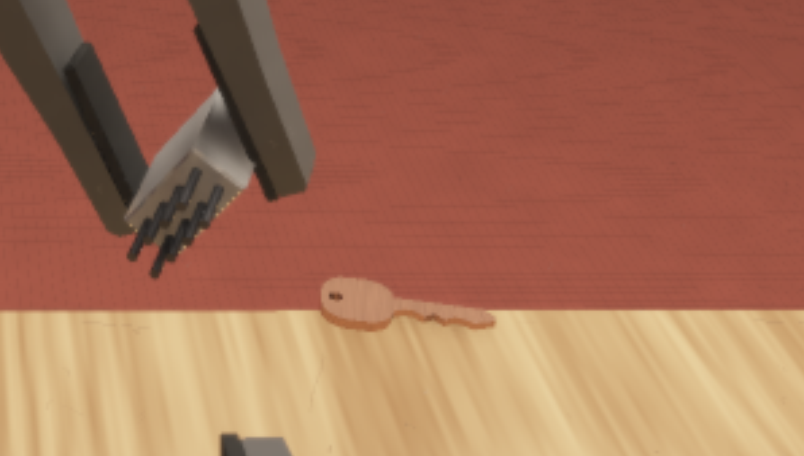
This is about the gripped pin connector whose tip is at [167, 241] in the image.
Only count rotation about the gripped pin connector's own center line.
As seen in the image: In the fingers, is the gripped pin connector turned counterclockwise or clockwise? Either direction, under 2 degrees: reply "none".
Counterclockwise
